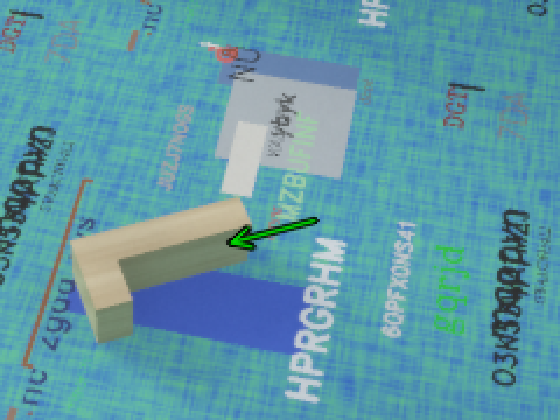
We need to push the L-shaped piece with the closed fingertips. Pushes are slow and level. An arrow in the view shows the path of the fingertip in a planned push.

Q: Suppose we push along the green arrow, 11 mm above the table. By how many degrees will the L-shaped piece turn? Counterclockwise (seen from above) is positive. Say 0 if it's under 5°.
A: 0
